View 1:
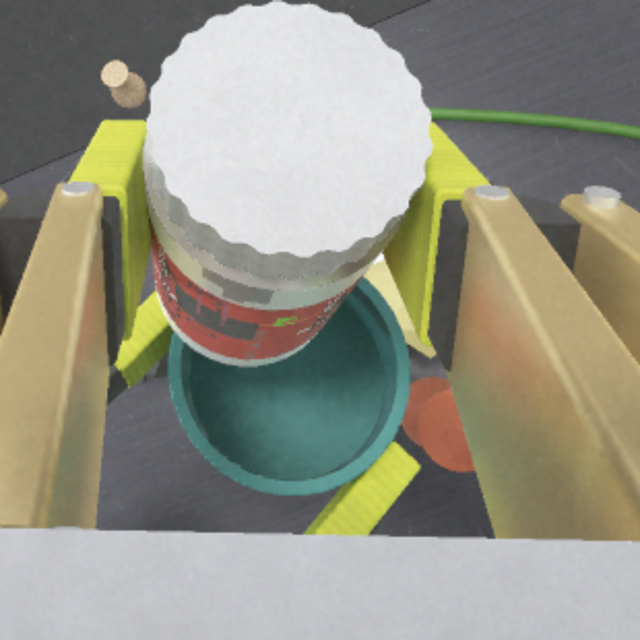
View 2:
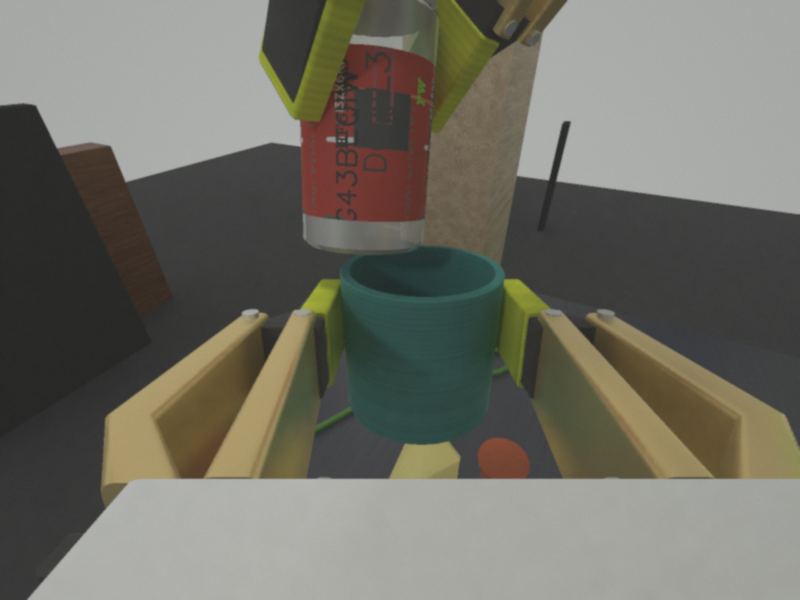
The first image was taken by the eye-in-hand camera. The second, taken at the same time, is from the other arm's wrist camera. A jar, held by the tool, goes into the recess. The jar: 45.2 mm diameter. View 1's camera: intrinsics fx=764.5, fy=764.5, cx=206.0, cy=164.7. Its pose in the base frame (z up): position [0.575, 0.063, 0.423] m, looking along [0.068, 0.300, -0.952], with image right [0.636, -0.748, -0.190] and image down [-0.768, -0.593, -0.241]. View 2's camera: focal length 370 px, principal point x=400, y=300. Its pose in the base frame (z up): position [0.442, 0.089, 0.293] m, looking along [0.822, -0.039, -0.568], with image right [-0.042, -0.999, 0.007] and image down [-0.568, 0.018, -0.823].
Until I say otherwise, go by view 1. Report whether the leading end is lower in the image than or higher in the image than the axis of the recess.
Higher
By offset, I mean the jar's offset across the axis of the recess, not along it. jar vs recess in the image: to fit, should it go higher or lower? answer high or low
low
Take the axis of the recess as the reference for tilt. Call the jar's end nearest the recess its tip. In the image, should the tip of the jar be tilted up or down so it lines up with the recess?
up
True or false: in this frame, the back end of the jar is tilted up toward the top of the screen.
True
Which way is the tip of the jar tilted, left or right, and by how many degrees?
Left, 6 degrees
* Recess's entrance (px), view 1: x=287, y=364
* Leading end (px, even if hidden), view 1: x=244, y=276
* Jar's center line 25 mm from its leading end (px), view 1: x=253, y=246
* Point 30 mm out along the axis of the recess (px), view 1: x=290, y=346
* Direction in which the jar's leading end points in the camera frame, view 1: [-0.03, 0.41, 0.91]
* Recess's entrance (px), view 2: x=421, y=267
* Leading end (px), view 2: x=364, y=243
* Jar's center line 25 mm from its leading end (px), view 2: x=365, y=175
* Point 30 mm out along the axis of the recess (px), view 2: x=423, y=183
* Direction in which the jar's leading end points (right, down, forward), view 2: [-0.05, 0.95, 0.32]
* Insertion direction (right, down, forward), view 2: [0.00, 0.91, 0.42]
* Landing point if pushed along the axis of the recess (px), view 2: x=364, y=260
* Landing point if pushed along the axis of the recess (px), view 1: x=245, y=282
